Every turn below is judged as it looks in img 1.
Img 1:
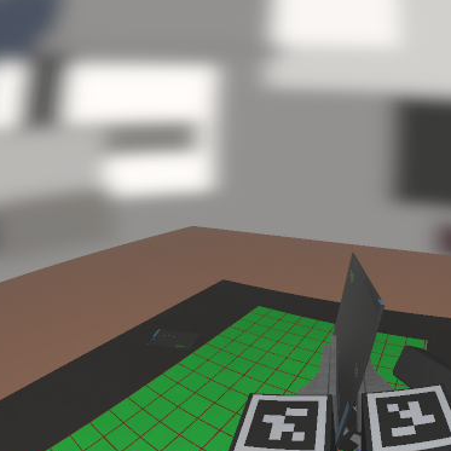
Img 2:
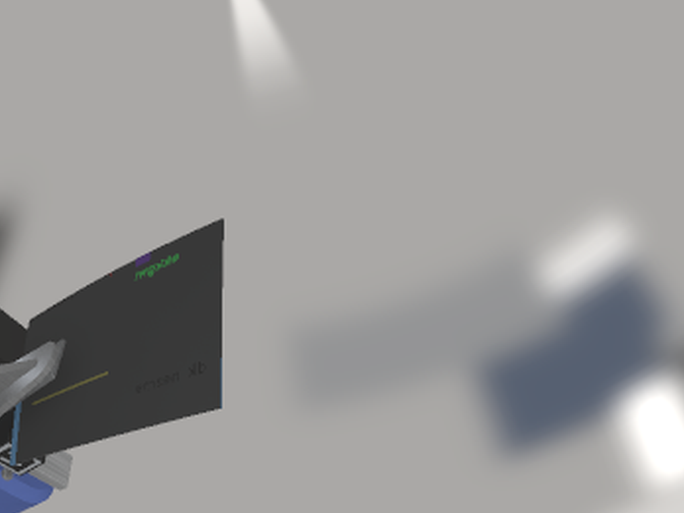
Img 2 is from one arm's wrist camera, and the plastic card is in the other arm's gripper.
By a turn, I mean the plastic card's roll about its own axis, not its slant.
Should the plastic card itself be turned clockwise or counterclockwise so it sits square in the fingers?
Counterclockwise
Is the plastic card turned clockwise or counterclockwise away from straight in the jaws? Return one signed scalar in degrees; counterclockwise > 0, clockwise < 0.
-15.9
